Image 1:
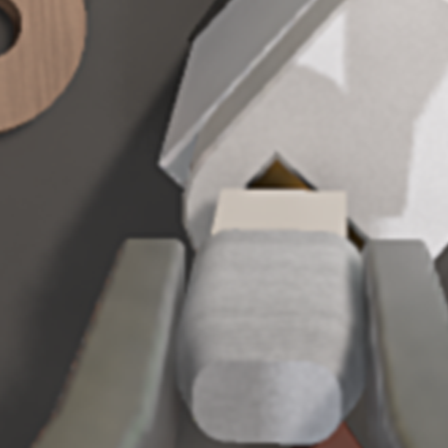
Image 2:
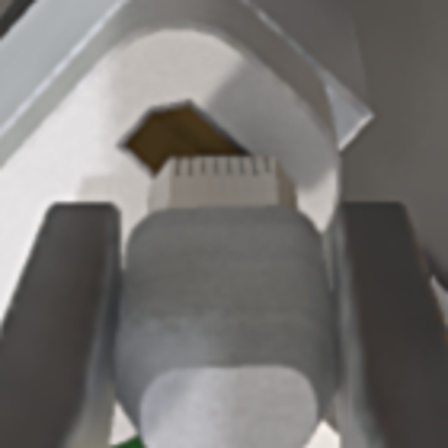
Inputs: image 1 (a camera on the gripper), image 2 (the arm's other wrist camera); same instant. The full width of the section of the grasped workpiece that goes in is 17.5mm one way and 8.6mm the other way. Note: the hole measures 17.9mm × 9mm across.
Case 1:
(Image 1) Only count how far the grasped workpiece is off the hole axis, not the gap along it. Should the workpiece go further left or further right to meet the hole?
right
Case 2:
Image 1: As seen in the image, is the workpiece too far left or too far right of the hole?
Too far left
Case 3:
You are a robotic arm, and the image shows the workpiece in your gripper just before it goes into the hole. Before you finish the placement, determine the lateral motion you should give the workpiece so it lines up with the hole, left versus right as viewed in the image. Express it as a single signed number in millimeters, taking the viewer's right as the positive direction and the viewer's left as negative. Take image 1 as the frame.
+2.6 mm
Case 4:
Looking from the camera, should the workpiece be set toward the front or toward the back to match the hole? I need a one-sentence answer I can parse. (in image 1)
It should be set toward the back.
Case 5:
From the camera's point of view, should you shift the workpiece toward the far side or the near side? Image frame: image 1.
The far side
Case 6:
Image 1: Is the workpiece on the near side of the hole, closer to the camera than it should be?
Yes
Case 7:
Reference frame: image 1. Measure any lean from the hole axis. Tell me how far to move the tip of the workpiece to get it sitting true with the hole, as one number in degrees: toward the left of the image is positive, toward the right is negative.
2°
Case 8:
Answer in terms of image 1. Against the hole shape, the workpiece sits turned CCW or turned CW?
CCW
